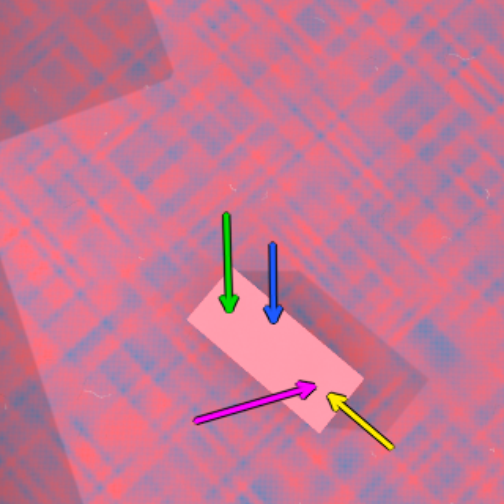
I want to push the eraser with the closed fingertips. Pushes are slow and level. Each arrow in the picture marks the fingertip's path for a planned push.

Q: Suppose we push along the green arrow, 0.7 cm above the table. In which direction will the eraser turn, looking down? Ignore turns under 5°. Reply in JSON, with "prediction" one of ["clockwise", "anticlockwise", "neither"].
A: {"prediction": "anticlockwise"}
